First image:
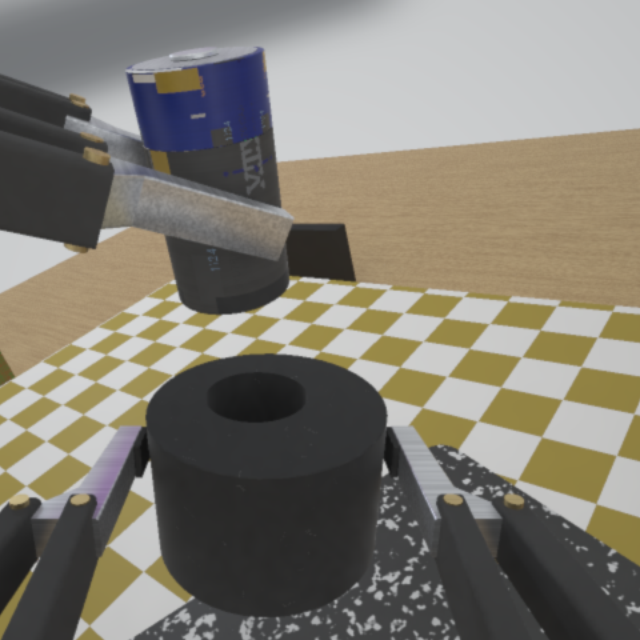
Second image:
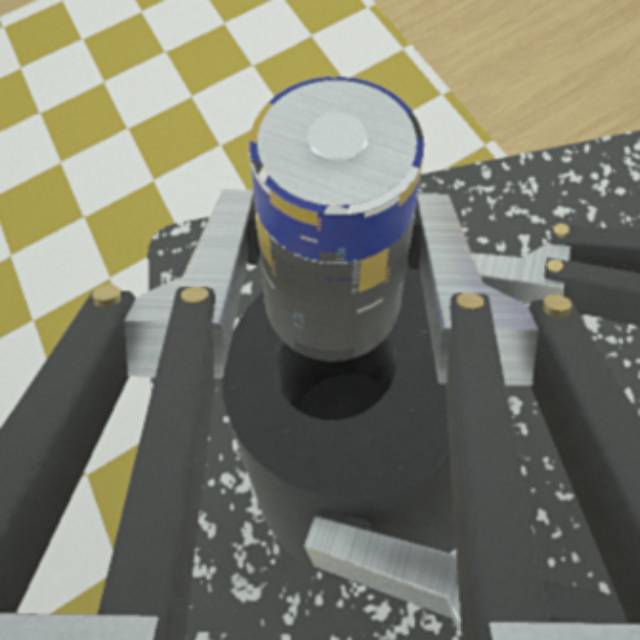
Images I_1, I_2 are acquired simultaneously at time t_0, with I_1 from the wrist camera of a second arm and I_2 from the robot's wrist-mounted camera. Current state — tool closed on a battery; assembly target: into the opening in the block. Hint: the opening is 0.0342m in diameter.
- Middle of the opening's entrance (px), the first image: (256, 395)
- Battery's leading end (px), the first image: (234, 287)
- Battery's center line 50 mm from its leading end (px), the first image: (203, 107)
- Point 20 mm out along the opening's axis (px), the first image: (255, 340)
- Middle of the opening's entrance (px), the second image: (336, 362)
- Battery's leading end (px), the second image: (332, 295)
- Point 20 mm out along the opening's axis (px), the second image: (328, 319)
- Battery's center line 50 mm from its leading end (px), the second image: (336, 173)
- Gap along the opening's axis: 39.9 mm
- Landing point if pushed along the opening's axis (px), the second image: (348, 386)
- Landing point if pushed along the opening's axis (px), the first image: (238, 404)
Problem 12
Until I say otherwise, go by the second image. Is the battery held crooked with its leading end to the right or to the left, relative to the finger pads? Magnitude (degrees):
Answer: 0°
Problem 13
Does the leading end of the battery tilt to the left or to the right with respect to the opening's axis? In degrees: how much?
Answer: Left, 5°
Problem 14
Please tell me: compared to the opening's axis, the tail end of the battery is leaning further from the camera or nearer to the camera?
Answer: Nearer
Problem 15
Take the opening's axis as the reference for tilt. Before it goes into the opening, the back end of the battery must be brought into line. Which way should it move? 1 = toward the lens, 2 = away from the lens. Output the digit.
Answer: 2
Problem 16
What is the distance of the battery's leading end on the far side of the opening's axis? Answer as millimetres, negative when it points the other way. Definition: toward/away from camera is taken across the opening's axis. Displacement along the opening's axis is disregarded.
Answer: -7.9
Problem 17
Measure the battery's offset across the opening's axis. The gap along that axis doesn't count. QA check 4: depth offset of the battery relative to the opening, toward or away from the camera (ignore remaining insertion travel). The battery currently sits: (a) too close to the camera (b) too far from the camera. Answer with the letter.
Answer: a
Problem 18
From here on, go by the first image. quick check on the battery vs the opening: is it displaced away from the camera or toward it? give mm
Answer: toward the camera, 5.5 mm
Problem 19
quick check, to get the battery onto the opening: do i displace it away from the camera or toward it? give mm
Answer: away from the camera, 5.5 mm
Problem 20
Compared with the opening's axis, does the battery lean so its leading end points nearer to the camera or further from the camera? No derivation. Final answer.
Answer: Further
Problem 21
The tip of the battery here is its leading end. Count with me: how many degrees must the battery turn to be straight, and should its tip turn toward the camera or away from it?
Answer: 9 degrees, toward the camera.
